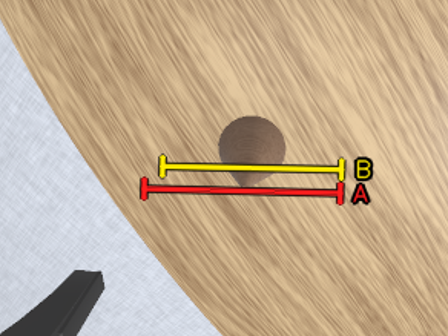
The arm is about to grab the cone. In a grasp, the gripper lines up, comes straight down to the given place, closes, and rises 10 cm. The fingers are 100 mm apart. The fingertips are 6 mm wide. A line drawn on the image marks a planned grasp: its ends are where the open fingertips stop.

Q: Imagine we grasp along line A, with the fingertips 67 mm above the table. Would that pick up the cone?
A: No
